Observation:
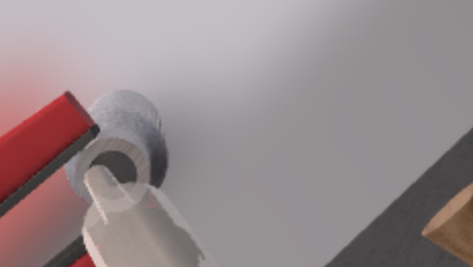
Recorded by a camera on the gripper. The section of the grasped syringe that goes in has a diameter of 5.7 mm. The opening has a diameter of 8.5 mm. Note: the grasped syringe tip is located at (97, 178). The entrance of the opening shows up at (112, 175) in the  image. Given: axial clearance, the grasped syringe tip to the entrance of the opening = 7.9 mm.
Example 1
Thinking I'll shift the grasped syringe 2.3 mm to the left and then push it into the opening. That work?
No. That move goes the wrong way. Tilt the grasped syringe's back end 15° to the left and 14° toward the top of the picture, pivoting on its leading end. Move the grasped syringe 2.3 mm to the right. Then slide it straight in.
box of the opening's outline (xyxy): [88, 150, 137, 199]
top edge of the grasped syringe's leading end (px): (98, 165)
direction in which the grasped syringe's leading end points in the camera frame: [-0.26, -0.46, 0.85]
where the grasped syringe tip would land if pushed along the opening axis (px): (99, 172)
